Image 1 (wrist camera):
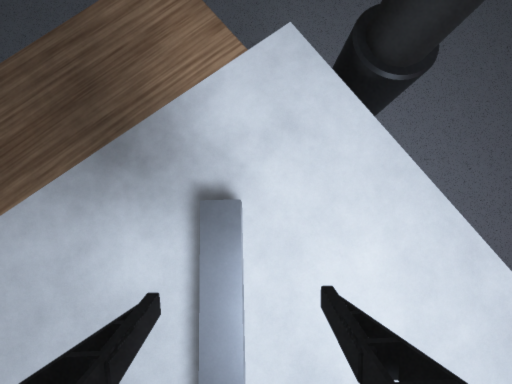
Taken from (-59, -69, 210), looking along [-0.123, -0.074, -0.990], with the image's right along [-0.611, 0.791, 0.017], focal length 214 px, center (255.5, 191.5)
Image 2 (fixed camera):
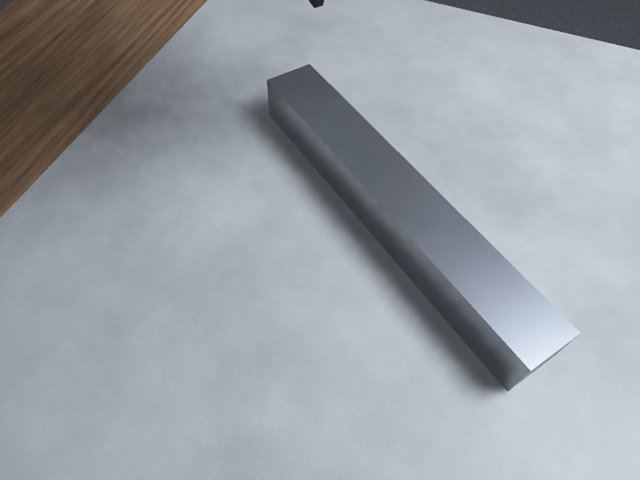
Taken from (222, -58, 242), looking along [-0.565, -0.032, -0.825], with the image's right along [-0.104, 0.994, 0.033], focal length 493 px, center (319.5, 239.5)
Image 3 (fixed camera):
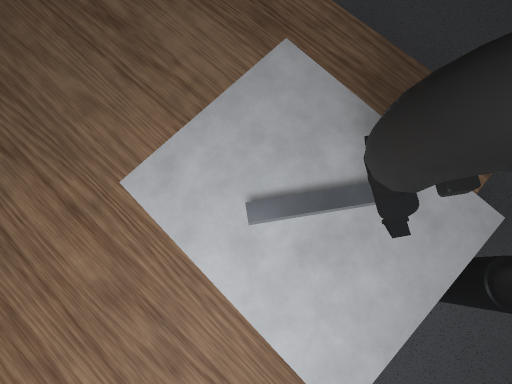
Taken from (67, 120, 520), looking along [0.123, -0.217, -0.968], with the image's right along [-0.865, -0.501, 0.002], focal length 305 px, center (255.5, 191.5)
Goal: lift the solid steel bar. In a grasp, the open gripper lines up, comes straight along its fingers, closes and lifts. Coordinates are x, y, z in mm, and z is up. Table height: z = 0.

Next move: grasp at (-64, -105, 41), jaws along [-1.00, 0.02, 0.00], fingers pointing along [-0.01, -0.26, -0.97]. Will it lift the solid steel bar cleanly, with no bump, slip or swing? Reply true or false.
false
